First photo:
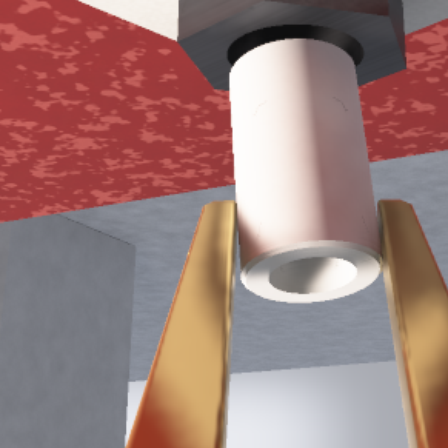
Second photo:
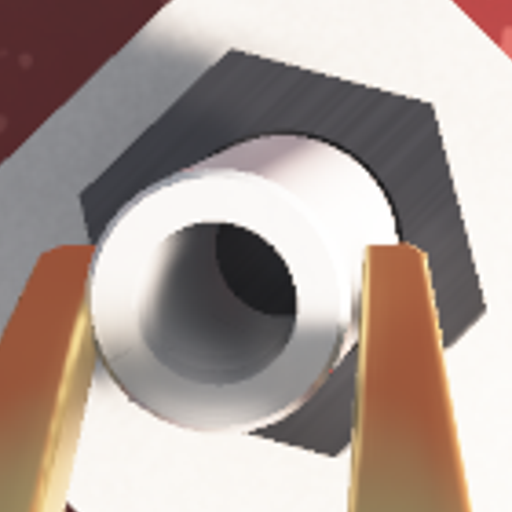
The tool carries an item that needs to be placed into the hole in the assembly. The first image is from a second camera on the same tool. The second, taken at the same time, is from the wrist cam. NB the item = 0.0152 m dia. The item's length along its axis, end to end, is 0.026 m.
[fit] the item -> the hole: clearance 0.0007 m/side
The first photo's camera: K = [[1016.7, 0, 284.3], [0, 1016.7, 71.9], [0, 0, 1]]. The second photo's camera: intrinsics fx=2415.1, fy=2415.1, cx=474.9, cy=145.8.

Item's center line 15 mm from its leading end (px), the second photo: (247,277)

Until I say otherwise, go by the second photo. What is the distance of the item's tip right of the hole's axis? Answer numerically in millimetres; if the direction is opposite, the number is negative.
0.4

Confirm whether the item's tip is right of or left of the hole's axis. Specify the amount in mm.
0.4 mm right
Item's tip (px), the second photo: (284,248)
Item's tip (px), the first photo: (292,76)
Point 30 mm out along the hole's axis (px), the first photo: (298,304)
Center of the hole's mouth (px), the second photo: (282,251)
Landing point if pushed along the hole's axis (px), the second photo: (287,250)
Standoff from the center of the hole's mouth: 2.8 mm
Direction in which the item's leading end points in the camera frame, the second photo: [0.07, -0.08, 0.99]
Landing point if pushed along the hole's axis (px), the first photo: (292,55)

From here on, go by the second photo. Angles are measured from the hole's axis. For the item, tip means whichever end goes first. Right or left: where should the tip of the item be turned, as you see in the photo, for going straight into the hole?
left

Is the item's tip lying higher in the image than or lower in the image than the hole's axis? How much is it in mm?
0.1 mm higher

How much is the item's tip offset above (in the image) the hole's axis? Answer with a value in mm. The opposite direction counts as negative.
0.1
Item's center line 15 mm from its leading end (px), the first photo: (303,186)

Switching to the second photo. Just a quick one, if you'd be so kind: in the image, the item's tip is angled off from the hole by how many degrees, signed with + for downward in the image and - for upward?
-10°
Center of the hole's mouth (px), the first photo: (295,55)

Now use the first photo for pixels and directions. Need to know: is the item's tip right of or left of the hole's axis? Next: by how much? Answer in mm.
0.4 mm left

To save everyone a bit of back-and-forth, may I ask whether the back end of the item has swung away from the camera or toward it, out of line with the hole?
Toward

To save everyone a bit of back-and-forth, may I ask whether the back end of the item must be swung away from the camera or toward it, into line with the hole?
Away
